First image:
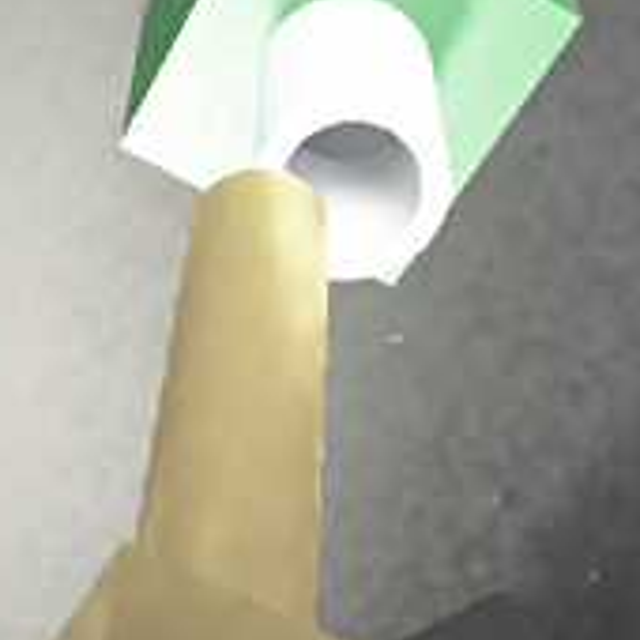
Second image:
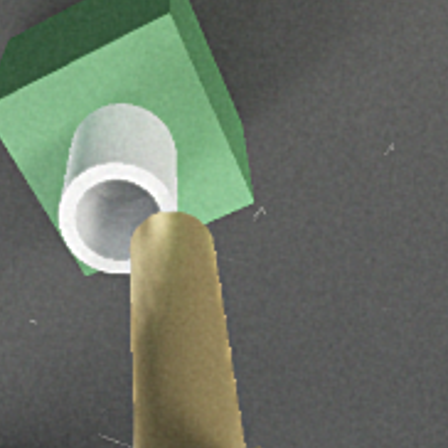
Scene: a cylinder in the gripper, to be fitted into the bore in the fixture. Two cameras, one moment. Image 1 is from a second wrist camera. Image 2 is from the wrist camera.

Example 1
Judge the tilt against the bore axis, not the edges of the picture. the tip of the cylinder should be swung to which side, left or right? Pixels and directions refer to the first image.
left
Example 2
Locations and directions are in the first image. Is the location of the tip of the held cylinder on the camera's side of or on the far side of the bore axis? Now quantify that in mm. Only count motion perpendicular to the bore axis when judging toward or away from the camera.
1.7 mm to the far side
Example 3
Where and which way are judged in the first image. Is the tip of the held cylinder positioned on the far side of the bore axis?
yes
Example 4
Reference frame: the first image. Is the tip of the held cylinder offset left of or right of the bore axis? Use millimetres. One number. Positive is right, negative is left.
-7.3
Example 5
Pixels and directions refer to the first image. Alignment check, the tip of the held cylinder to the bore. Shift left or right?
right
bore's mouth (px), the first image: (350, 190)
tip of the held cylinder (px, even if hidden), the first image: (260, 225)
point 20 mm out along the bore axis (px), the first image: (359, 320)
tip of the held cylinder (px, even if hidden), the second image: (171, 245)
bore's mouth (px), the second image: (118, 221)
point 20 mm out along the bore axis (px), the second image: (112, 299)
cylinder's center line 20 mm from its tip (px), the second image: (178, 329)
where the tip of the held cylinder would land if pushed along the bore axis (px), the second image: (171, 238)
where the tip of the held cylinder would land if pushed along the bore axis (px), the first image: (260, 213)
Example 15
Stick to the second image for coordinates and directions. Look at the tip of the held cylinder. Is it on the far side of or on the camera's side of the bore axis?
far side
